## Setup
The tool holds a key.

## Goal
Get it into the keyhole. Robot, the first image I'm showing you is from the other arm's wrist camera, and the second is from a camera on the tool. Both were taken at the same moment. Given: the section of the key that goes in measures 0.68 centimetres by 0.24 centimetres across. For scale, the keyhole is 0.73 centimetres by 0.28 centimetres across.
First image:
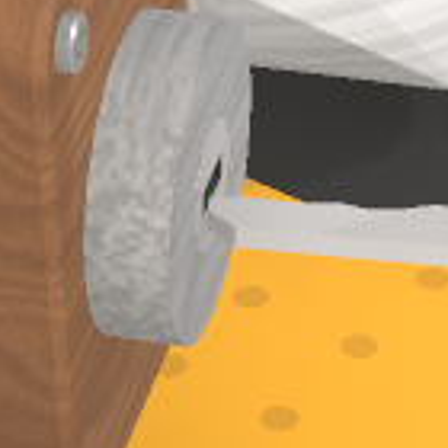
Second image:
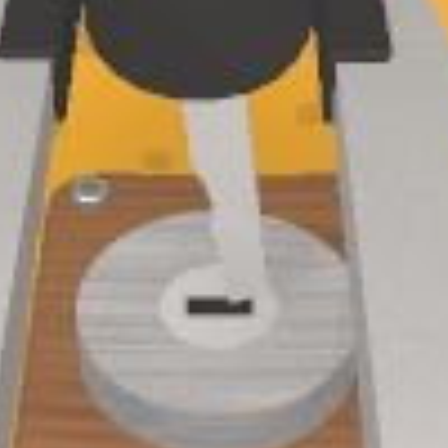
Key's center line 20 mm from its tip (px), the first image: (418, 231)
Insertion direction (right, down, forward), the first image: [-0.96, -0.18, 0.23]
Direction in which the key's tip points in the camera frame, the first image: [-0.98, -0.12, 0.16]
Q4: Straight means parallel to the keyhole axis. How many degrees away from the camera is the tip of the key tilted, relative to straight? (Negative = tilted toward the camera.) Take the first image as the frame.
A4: -5°
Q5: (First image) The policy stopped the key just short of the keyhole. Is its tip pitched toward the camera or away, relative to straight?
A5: Its tip is pitched toward the camera.
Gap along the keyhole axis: 0.3 mm
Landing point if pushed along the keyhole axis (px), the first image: (206, 212)
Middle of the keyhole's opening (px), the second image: (218, 306)
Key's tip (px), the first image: (208, 213)
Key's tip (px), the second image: (238, 293)
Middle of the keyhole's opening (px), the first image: (211, 185)
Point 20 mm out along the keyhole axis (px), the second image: (218, 179)
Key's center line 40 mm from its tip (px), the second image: (199, 12)
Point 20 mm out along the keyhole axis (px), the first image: (418, 213)
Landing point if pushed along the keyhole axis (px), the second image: (238, 295)
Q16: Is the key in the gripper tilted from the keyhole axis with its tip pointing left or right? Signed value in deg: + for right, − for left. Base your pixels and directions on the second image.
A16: 6
